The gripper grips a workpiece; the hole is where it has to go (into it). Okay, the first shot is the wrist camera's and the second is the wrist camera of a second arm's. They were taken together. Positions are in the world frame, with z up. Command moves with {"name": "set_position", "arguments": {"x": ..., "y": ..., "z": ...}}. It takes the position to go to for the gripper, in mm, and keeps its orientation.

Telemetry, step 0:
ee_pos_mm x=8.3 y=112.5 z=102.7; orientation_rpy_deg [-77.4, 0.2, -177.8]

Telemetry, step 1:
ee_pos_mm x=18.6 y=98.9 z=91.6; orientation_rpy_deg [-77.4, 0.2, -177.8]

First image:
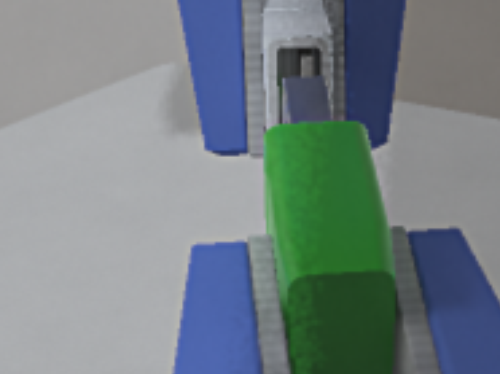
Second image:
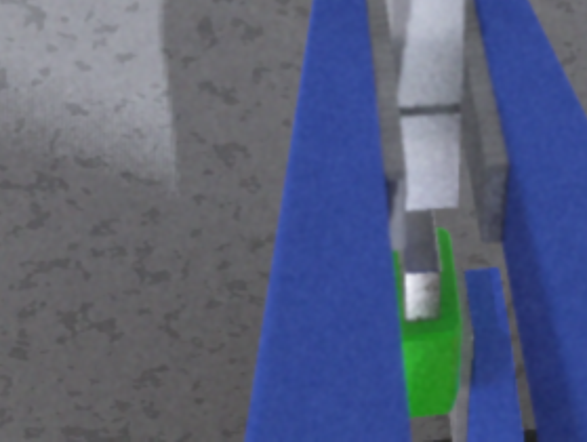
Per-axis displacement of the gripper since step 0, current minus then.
x=10.3 y=-13.6 z=-11.1
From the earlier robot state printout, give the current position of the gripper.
x=18.6 y=98.9 z=91.6
